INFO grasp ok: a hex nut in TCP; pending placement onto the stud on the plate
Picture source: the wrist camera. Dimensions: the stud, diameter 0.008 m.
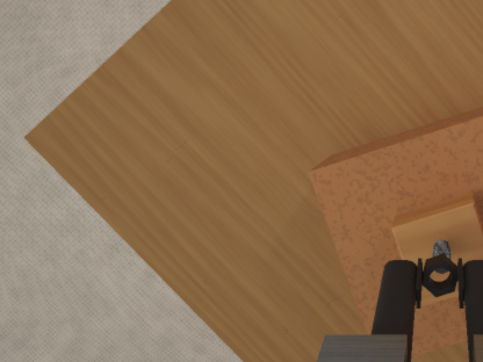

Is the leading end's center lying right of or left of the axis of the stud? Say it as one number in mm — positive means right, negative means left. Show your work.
Leading end at (439, 271), stud at (441, 265)
Gap along the axis ≈ 4.1 mm
Pushed straight on, it lands at (439, 266)
Its miss has a component of 2.5 px left
Scale that way ≈ 2.47 px/mm
Offset = 2.5 / 2.47 = 1.0 mm
=> -1.0
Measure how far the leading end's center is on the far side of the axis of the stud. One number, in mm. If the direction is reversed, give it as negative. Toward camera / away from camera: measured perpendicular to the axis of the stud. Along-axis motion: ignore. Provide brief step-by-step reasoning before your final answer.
Leading end at (439, 271), stud at (441, 265)
Gap along the axis ≈ 4.1 mm
Pushed straight on, it lands at (439, 266)
Its miss has a component of 1.0 px away from the camera
Scale that way ≈ 2.34 px/mm
Offset = 1.0 / 2.34 = 0.4 mm
=> +0.4
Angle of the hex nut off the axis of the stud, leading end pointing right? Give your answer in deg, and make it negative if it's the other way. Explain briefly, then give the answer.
Leading end at (439, 271)
10 mm back along its center line: (441, 283)
If it were straight, that would be at (439, 284)
The difference has a component of 2.2 px right
At about 2.7 px/mm, that's 2.2 / 2.7 = 0.8 mm
Its rear end leans asin(0.8 / 10) = 5° that way, so its leading end points left
=> -5
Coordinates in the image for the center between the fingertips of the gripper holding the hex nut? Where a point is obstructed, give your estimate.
(440, 267)
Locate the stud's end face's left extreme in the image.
(432, 265)
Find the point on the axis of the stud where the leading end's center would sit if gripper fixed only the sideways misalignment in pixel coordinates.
(441, 270)
